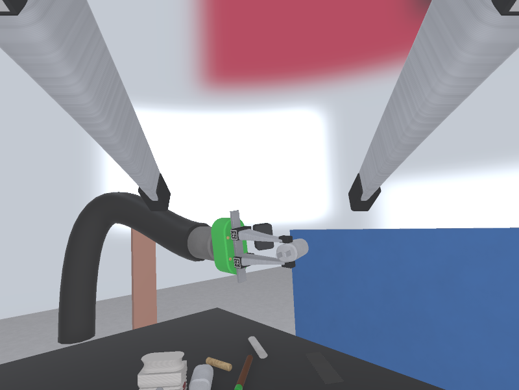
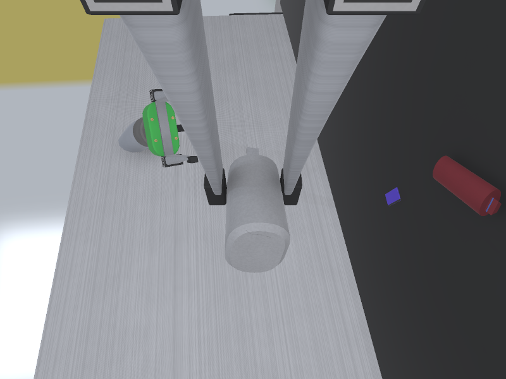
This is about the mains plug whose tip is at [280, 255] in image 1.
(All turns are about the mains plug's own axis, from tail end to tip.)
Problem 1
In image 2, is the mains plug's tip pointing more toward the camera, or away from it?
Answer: Away
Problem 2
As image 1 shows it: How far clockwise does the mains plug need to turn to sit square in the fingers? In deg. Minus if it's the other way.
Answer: +9
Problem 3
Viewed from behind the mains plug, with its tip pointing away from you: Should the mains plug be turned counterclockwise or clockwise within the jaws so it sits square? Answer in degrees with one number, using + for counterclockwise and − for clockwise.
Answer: +9
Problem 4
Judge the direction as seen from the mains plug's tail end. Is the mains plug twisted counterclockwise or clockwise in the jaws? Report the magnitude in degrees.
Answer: Clockwise, 9°
